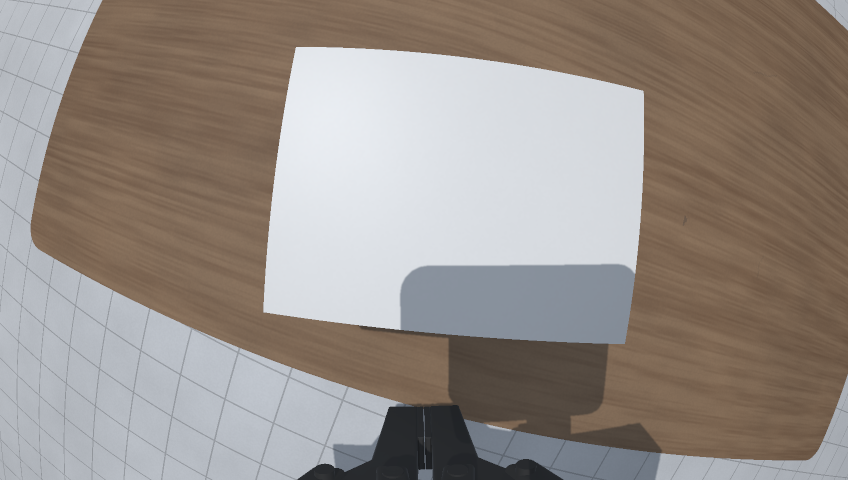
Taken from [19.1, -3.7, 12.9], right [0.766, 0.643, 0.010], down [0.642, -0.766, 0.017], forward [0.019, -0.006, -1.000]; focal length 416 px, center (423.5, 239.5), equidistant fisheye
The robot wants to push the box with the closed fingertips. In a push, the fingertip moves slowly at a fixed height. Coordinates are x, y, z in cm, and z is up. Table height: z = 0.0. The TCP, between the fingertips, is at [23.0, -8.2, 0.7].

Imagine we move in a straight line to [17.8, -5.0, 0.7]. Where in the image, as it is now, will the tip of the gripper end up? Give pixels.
[357, 236]

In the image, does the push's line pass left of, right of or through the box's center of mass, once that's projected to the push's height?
Left of it

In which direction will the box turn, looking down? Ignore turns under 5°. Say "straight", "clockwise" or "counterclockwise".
clockwise
